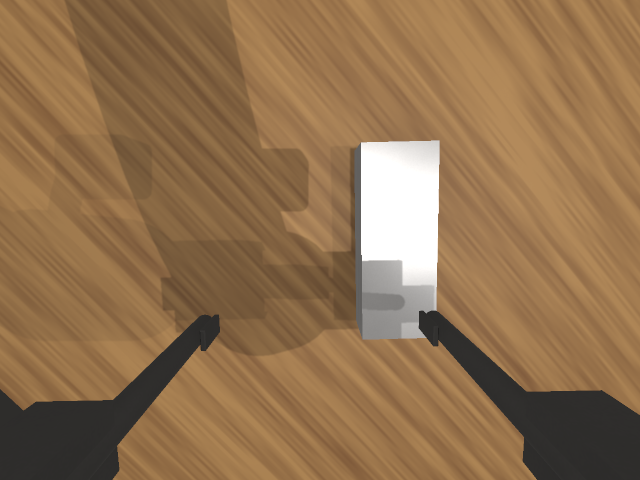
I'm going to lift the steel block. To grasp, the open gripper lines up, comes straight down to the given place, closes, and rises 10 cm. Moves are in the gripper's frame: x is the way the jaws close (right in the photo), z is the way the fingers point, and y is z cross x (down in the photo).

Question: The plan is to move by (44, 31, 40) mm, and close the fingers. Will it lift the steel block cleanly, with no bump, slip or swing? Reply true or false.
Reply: false
